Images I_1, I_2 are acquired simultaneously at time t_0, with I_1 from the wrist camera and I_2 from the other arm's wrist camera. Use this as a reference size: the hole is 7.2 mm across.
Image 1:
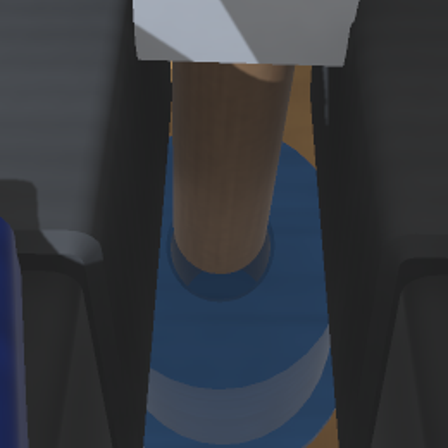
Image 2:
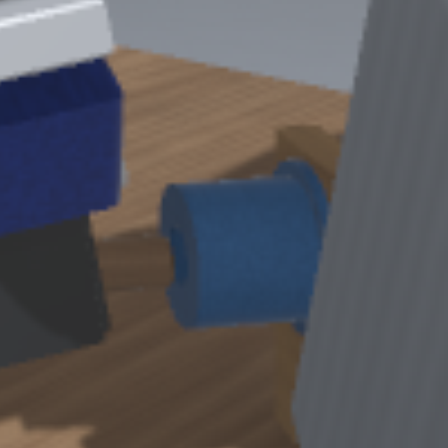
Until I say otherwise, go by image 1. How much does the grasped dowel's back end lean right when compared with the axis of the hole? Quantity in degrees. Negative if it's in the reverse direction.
3
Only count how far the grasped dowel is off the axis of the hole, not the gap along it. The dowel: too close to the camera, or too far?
Too far
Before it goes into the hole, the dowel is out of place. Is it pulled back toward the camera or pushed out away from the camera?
Pushed out
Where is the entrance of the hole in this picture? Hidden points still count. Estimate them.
(220, 243)
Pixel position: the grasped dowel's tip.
(219, 227)
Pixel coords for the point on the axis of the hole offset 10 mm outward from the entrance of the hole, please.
(217, 182)
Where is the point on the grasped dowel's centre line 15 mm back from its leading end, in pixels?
(228, 126)
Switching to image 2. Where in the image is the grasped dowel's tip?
(169, 261)
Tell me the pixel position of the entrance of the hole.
(178, 256)
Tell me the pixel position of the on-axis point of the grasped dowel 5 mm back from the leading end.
(130, 263)
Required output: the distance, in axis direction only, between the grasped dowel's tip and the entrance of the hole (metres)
0.0012
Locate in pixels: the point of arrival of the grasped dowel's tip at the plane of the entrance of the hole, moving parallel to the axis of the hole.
(178, 260)
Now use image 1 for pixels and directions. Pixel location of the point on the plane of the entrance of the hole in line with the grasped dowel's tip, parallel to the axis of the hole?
(220, 234)
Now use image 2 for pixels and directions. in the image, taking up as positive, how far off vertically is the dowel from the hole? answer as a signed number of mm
-0.6 mm
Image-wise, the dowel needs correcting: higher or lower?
Higher
